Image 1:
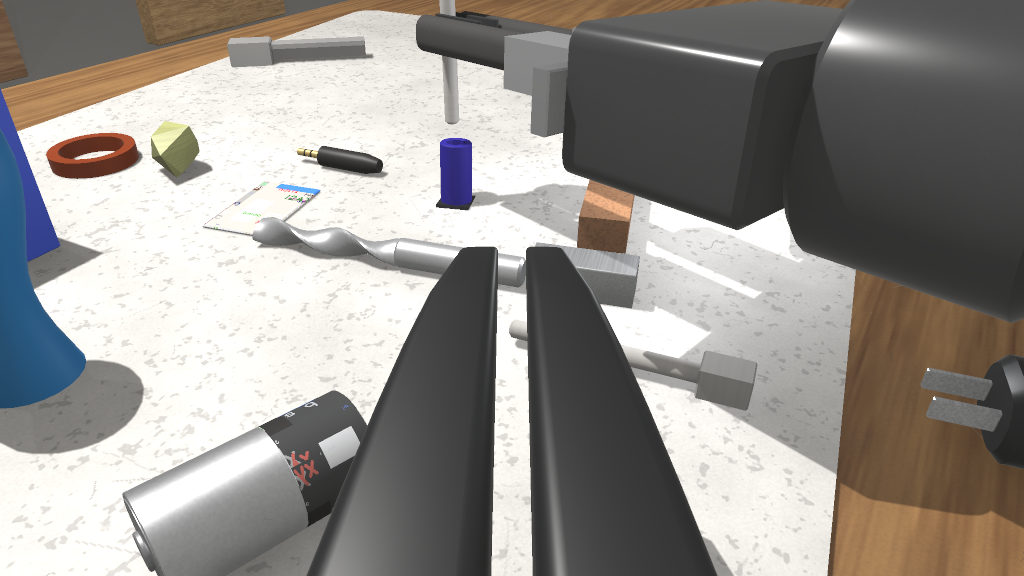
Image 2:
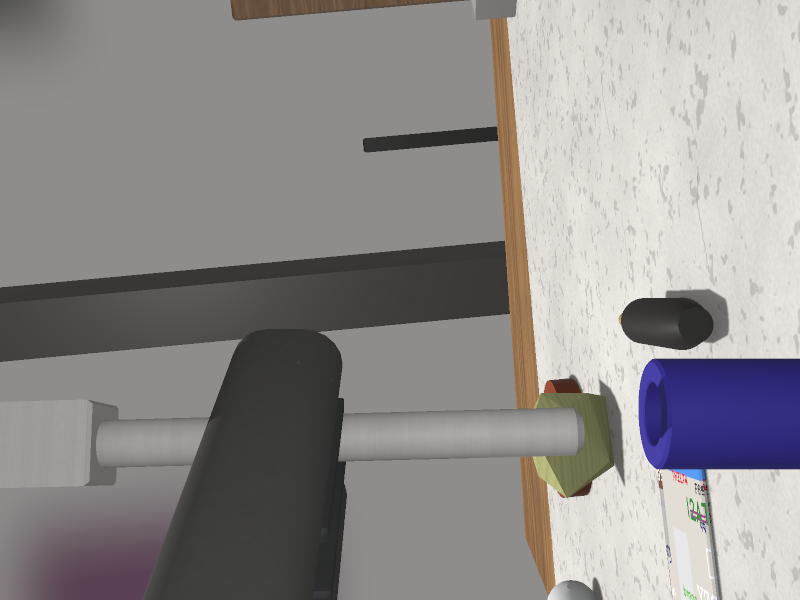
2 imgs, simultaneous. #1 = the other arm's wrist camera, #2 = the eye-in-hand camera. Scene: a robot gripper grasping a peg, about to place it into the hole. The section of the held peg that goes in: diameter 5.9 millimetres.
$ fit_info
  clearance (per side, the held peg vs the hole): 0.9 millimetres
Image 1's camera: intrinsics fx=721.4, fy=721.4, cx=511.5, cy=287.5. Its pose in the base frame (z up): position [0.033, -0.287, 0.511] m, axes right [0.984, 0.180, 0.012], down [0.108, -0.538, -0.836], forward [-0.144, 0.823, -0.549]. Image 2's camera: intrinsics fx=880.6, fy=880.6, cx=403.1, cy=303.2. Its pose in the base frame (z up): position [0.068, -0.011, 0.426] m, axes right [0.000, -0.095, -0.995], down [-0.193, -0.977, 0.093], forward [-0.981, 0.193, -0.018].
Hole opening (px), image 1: [455, 142]
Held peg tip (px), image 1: [452, 122]
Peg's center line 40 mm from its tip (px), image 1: [448, 21]
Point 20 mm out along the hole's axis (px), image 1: [455, 94]
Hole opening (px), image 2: [652, 413]
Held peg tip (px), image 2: [581, 431]
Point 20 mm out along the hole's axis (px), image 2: [490, 413]
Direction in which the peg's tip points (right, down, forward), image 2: [1.00, -0.03, -0.02]
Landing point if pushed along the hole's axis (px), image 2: [650, 431]
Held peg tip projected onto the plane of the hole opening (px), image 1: [452, 143]
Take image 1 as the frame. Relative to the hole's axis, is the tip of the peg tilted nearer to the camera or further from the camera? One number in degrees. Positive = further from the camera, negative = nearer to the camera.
1
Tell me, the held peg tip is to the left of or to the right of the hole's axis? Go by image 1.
Left
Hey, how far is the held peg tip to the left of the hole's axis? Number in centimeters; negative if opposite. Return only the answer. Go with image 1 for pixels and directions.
0.1
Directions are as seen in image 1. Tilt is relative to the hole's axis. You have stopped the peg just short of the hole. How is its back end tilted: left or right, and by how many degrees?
Left, 2°
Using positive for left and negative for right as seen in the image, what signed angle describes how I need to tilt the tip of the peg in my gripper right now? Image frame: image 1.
2°
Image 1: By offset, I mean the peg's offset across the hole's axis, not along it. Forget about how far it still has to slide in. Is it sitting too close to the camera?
Yes
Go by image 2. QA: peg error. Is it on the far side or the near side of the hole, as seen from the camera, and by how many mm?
Far side, 1 mm
